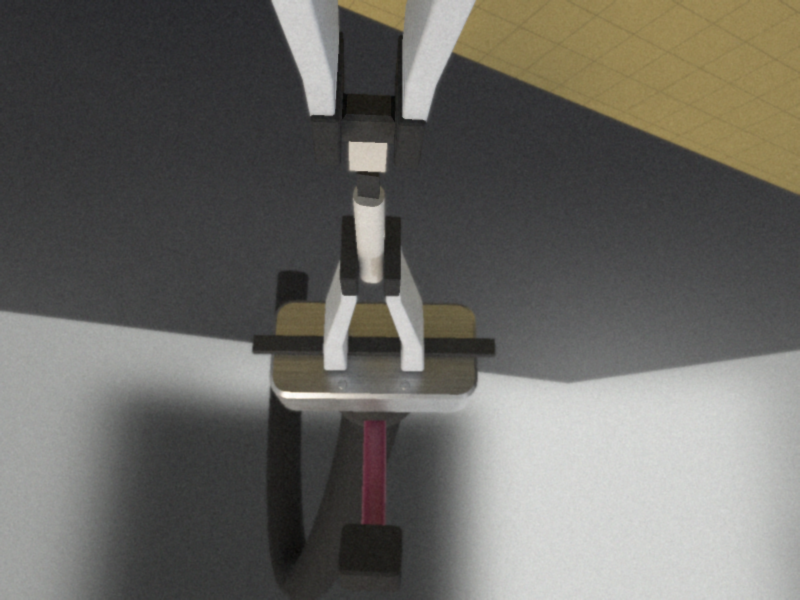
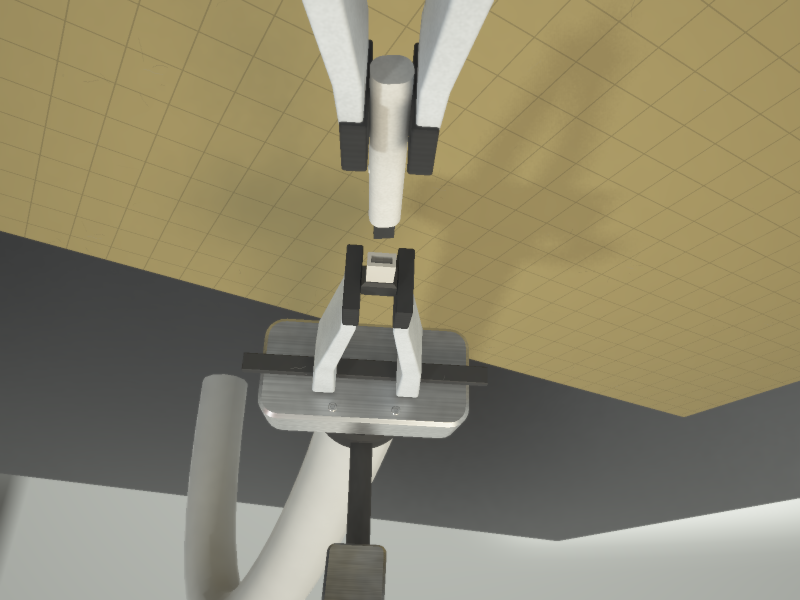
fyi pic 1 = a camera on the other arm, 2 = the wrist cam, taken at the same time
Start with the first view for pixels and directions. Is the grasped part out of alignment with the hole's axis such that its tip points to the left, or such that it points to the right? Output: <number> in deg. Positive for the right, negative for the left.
-2

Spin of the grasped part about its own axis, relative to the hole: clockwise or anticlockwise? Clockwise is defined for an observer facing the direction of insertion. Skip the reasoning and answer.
Anticlockwise

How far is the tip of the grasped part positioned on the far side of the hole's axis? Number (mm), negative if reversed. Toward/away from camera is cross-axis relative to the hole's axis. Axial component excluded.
4

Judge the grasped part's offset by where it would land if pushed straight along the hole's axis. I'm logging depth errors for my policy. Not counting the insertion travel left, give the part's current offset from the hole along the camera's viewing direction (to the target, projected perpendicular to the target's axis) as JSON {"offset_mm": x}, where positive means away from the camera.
{"offset_mm": 4}

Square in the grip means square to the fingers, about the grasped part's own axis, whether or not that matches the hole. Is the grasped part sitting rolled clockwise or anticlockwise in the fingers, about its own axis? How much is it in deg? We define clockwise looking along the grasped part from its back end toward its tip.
7° anticlockwise

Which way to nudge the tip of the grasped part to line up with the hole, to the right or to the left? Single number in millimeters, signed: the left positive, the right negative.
0

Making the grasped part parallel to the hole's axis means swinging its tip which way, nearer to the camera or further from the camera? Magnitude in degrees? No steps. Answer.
2° further
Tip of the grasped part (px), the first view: (368, 172)
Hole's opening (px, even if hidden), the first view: (367, 163)
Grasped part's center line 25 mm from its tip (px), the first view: (369, 213)
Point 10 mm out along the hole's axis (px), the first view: (367, 183)
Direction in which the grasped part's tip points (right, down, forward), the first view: [0.03, -0.35, -0.94]
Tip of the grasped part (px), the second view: (383, 236)
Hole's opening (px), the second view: (381, 259)
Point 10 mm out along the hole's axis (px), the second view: (383, 246)
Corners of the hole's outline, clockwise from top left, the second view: (371, 255), (392, 256), (392, 263), (371, 262)
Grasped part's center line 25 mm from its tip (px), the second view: (385, 193)
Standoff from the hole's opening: 10 mm
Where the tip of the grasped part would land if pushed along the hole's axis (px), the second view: (381, 249)
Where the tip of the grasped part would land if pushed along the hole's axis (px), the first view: (368, 151)

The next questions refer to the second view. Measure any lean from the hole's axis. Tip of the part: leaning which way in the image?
Right

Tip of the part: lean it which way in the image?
Left
